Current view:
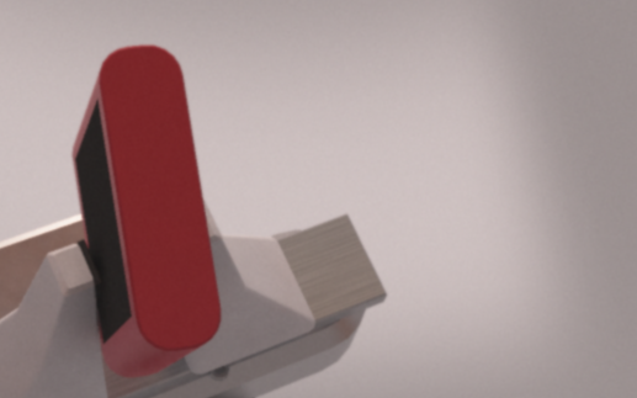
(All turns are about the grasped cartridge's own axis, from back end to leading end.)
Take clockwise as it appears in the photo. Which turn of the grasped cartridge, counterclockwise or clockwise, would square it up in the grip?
counterclockwise
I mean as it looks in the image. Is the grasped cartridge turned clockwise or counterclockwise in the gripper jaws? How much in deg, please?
13° clockwise
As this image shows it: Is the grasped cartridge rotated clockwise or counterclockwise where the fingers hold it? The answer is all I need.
clockwise
